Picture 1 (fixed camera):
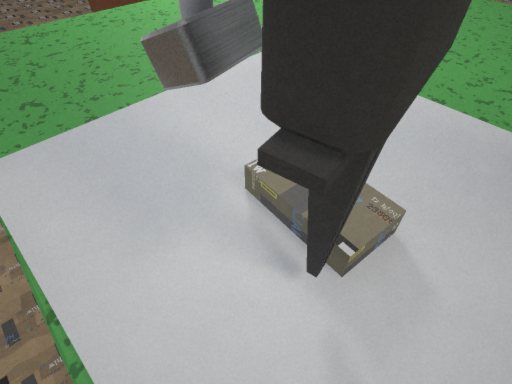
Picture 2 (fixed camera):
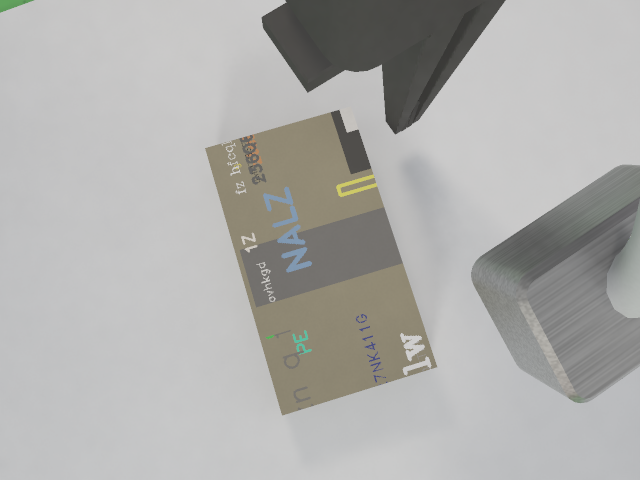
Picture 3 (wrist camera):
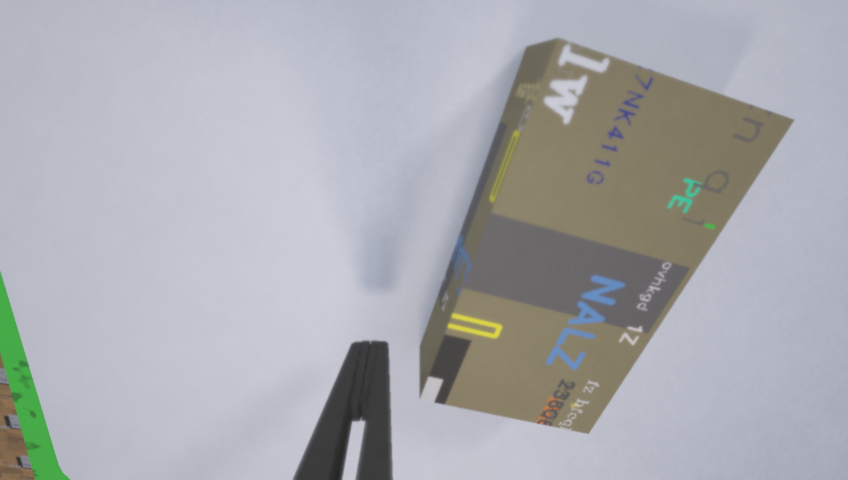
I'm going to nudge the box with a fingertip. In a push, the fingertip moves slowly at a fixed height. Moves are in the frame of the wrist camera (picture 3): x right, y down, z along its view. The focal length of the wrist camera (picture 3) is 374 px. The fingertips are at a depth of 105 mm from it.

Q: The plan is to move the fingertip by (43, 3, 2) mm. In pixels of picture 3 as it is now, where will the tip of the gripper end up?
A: (522, 355)

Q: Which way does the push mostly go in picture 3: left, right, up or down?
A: right

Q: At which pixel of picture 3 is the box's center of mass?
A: (560, 261)

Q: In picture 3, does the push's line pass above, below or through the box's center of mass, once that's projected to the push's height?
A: Below it

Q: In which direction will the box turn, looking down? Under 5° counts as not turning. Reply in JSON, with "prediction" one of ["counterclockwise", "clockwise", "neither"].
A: {"prediction": "counterclockwise"}
